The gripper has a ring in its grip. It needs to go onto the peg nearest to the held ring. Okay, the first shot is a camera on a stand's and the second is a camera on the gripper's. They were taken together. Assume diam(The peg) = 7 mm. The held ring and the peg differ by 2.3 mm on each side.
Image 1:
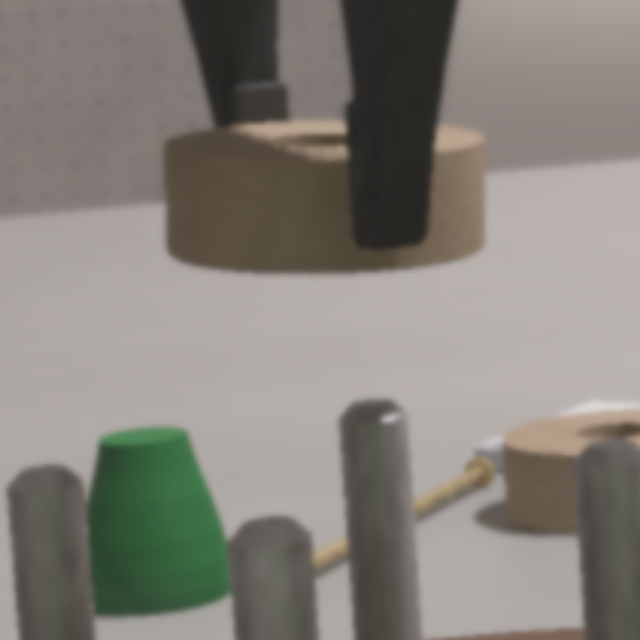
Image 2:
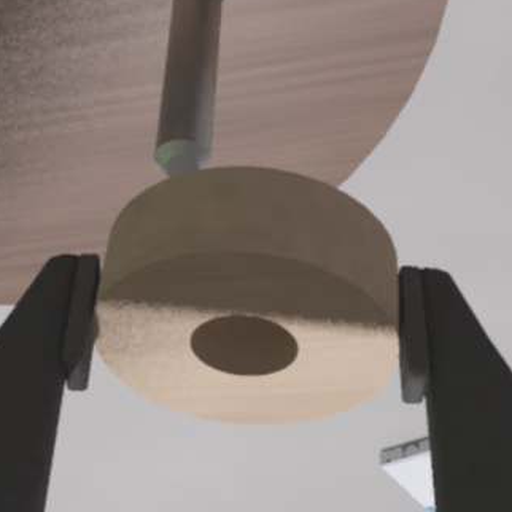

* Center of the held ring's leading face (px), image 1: (326, 248)
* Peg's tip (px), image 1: (372, 402)
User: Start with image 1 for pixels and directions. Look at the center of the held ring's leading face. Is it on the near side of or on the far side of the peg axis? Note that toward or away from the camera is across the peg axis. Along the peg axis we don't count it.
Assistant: Far side
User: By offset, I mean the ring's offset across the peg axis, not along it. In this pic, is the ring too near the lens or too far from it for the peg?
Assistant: Too far
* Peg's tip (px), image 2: (181, 168)
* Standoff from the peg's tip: 14.9 mm
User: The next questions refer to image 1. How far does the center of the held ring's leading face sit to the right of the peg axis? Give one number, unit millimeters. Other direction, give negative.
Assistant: -3.5
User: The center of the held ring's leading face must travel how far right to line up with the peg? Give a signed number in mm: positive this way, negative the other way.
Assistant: 3.5
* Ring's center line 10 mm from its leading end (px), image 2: (245, 336)
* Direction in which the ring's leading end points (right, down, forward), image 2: [0.08, -0.74, 0.66]
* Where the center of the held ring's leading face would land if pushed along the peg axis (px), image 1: (336, 390)
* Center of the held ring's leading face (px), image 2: (252, 262)
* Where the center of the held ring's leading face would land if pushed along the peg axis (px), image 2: (255, 168)
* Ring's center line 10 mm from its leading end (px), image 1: (325, 152)
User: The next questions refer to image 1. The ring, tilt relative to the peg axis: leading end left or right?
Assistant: Left
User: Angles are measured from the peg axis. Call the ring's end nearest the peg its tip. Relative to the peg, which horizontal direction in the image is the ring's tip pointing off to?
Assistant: Left
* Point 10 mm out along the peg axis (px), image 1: (365, 304)
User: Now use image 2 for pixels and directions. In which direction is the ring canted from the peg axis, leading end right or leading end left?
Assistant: Right
